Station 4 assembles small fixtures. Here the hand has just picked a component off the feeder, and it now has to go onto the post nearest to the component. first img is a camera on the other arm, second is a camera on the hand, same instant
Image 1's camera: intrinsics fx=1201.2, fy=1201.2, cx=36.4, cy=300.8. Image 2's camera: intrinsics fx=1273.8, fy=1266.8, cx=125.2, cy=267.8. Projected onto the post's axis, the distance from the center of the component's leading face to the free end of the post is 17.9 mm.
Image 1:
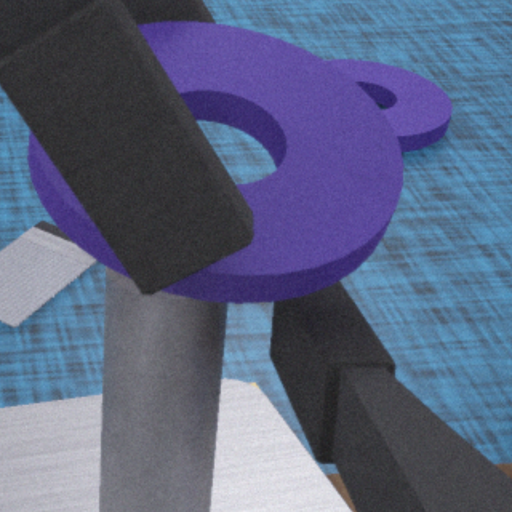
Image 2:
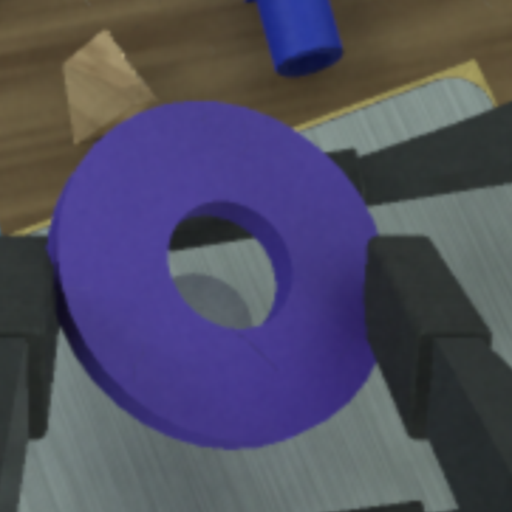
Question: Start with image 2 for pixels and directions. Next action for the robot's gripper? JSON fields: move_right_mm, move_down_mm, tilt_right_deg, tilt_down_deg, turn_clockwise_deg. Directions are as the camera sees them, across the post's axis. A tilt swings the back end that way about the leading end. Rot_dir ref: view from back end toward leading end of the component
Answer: {"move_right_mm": -2.1, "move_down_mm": 5.0, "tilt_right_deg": -19, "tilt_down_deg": 8, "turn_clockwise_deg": 0}
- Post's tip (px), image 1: [168, 269]
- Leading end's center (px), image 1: [209, 166]
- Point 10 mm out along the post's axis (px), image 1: [171, 209]
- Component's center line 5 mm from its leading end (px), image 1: [216, 139]
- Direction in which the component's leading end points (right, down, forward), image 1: [-0.08, 0.65, 0.76]
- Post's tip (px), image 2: [194, 330]
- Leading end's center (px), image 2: [215, 276]
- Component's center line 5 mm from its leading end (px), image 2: [229, 265]
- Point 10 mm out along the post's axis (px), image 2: [198, 319]
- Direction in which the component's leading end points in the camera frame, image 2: [-0.33, 0.33, 0.88]
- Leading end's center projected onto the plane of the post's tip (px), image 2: [207, 299]
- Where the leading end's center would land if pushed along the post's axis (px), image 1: [201, 278]

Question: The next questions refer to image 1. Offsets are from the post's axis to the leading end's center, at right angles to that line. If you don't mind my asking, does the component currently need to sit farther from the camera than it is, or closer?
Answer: farther

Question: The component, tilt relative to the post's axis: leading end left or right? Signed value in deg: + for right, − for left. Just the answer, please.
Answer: -7.6

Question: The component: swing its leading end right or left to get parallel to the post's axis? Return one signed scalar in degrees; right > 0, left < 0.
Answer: 7.6
